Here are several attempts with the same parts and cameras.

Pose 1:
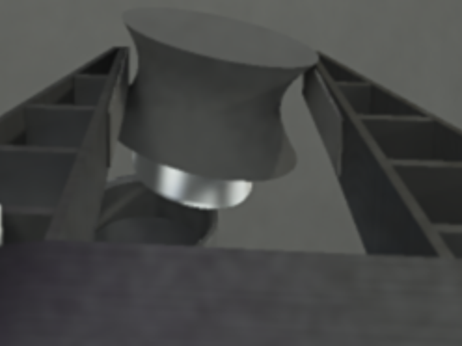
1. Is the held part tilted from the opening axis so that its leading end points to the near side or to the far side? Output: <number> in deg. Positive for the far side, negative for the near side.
-5.1
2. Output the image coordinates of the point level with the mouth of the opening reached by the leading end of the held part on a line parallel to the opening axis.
[189, 209]
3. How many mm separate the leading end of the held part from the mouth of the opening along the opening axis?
8.8 mm

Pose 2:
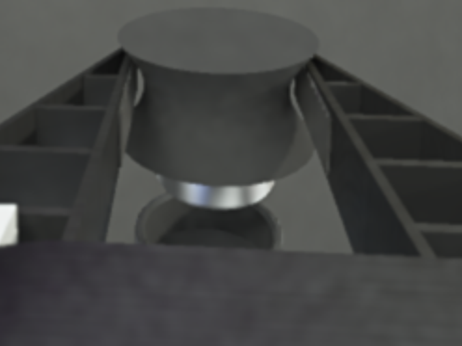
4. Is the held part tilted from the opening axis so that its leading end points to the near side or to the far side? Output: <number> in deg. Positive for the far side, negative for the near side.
0.4
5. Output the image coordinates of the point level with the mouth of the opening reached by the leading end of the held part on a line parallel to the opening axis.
[213, 219]
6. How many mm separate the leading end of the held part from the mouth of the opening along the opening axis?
12.0 mm

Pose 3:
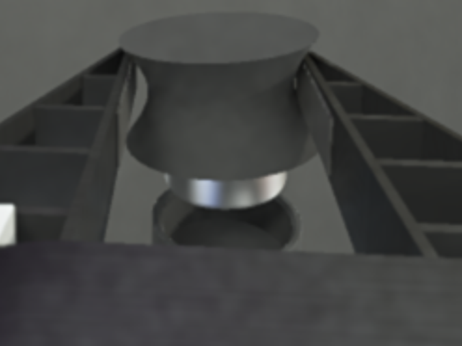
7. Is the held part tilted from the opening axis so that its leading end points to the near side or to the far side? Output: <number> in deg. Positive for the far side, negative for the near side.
-3.5
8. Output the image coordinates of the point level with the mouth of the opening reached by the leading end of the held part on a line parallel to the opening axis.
[224, 207]
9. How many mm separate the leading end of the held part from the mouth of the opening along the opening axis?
7.9 mm

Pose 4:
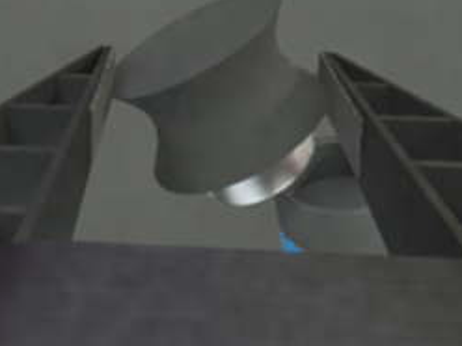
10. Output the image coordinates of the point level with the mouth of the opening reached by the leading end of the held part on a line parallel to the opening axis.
[266, 196]
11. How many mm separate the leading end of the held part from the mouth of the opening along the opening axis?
8.6 mm

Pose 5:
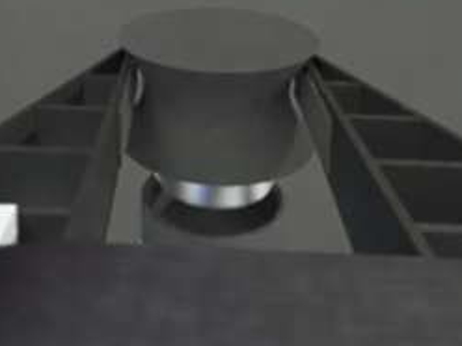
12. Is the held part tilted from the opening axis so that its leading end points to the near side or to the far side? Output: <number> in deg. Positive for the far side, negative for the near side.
0.0
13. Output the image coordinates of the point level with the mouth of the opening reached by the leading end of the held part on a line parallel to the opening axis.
[213, 193]
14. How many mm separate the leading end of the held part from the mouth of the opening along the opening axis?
4.8 mm

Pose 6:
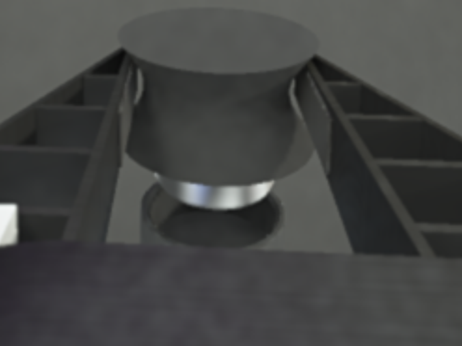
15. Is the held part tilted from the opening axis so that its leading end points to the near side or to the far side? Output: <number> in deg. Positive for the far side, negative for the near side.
0.3
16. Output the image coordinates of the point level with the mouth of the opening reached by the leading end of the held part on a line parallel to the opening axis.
[213, 206]
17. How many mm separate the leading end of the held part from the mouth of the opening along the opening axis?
8.4 mm

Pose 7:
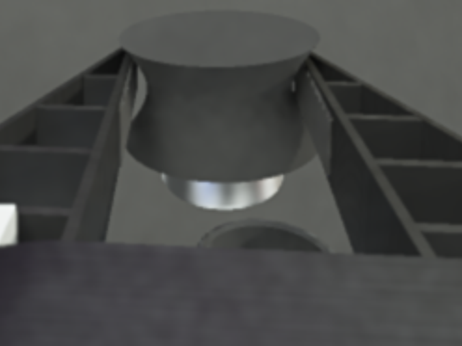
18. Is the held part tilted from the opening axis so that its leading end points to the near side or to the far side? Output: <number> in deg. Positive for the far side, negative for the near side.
1.8
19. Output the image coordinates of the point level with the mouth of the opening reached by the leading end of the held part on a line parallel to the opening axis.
[220, 261]
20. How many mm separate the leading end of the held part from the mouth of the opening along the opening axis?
21.9 mm

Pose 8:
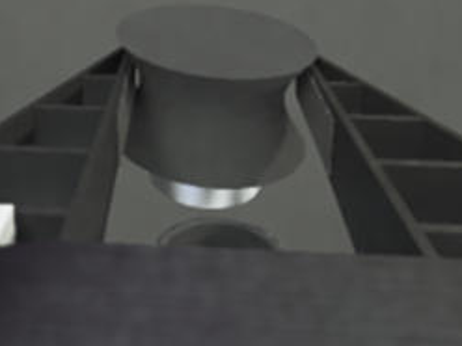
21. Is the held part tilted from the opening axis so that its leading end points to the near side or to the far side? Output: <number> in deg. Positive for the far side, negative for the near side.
2.0
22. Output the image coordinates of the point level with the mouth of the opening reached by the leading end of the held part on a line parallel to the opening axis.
[201, 262]
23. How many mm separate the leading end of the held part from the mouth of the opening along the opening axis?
24.7 mm
